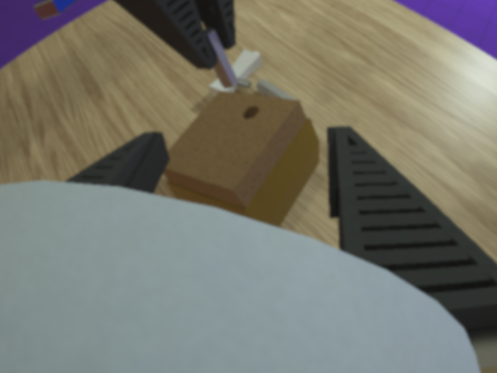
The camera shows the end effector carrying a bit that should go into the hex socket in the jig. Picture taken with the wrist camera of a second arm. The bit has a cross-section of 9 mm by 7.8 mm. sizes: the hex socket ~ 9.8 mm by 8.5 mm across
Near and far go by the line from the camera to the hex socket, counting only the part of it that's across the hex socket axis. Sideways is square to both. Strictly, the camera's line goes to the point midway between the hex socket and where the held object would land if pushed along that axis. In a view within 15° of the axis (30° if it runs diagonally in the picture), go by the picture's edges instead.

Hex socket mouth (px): (249, 112)
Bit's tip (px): (230, 83)
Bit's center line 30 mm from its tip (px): (205, 32)
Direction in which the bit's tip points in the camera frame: [0.22, 0.66, 0.72]
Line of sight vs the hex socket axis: 55.6°
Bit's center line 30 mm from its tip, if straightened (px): (204, 32)
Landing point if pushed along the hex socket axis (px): (244, 111)

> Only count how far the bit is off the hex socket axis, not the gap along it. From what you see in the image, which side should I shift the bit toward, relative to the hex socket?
The right

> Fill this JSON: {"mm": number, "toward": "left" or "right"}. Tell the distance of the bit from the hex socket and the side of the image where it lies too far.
{"mm": 2.4, "toward": "left"}

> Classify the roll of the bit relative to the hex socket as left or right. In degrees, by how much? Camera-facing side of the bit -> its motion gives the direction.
Hard to tell from this view: probably between 7.0° left and 28.0° right. I'd look again from closer, or from another side.

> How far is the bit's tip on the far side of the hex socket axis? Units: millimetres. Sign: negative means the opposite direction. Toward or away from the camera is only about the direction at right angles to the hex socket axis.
2.9
